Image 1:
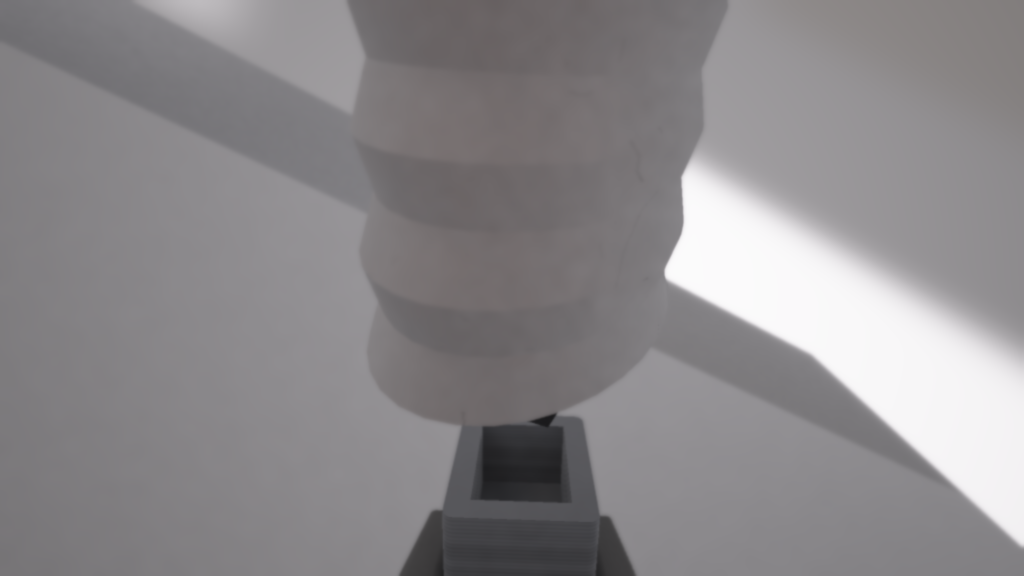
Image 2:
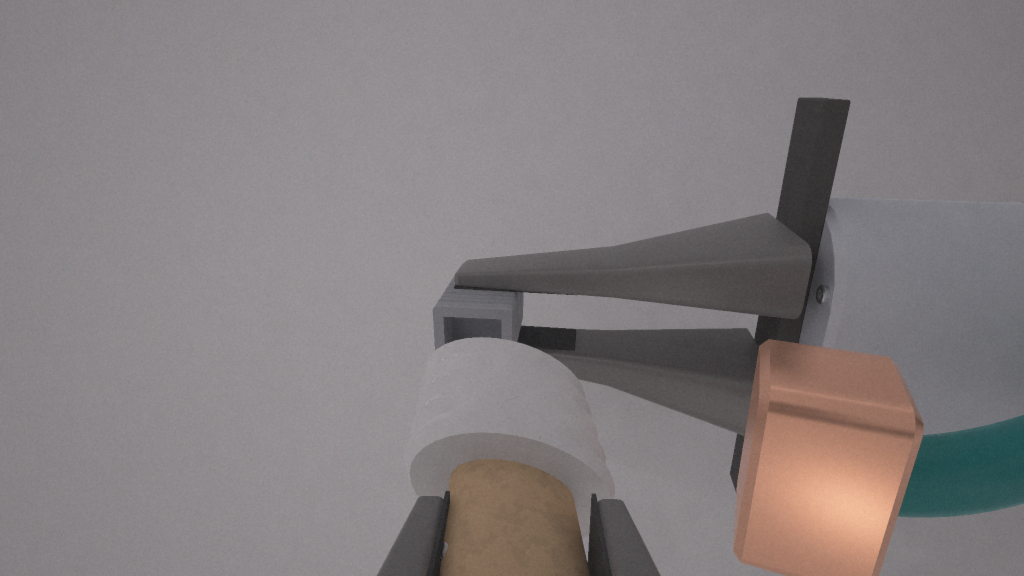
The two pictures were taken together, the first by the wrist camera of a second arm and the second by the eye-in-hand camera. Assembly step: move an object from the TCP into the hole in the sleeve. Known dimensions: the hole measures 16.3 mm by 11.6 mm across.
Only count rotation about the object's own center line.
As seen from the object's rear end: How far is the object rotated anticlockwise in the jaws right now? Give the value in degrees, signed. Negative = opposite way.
-20

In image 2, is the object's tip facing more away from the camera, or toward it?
away

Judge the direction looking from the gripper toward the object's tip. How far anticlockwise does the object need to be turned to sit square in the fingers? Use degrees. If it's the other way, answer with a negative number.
20
